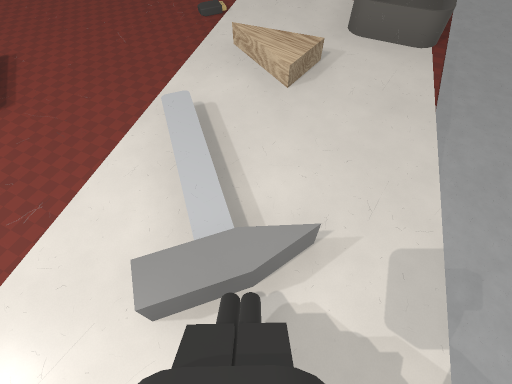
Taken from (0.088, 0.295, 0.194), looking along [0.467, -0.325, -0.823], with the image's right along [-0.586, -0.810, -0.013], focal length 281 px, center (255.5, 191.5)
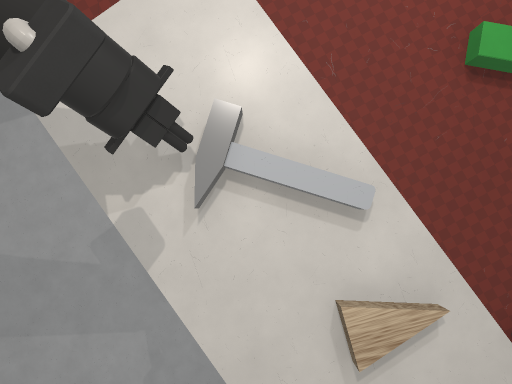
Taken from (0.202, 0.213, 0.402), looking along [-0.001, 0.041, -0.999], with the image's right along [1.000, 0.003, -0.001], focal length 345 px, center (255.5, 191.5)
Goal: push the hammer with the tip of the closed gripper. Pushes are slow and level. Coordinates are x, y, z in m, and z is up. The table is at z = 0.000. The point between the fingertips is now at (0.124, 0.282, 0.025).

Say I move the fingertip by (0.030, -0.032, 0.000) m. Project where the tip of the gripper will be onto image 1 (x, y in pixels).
(256, 238)

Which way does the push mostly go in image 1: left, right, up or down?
up

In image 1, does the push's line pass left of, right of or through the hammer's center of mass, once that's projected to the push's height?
Right of it

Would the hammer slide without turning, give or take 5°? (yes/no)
no

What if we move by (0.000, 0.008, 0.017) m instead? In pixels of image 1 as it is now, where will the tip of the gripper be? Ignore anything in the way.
(225, 309)
